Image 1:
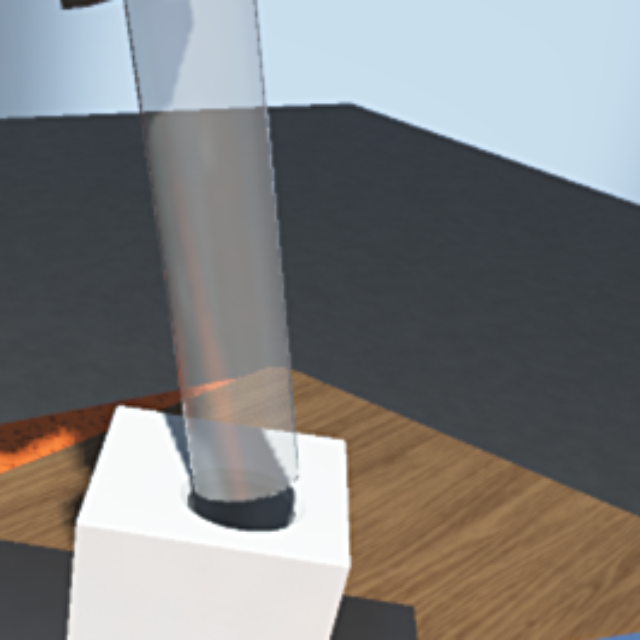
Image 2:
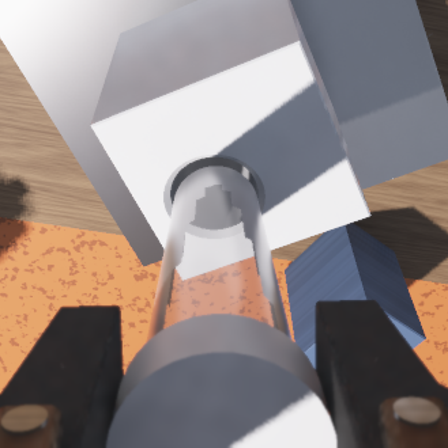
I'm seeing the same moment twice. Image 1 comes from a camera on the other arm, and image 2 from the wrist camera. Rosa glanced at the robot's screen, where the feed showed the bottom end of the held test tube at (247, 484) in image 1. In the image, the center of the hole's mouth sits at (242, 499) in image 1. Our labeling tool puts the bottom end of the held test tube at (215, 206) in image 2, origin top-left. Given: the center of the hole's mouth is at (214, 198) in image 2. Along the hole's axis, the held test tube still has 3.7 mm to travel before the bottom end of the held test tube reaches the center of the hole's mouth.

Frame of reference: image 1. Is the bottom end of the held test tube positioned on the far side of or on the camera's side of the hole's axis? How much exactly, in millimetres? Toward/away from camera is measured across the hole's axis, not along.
far side, 0.3 mm
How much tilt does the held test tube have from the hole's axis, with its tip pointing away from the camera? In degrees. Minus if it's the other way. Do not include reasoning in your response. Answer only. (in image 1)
-7.0
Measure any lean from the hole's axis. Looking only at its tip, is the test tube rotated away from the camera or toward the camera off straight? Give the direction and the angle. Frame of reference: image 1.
Toward the camera, 7.0°
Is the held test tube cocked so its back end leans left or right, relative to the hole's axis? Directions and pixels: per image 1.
left
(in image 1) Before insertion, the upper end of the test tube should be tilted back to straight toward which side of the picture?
Right
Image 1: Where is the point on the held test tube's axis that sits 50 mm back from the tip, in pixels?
(220, 254)
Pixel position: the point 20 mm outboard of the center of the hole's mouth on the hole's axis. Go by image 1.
(258, 418)
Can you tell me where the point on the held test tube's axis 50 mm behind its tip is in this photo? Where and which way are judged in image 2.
(217, 270)
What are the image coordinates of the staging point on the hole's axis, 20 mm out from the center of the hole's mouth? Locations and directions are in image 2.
(214, 240)
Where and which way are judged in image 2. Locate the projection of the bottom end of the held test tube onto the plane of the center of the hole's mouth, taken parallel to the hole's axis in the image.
(215, 199)
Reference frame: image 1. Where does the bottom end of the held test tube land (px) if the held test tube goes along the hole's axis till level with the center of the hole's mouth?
(244, 498)
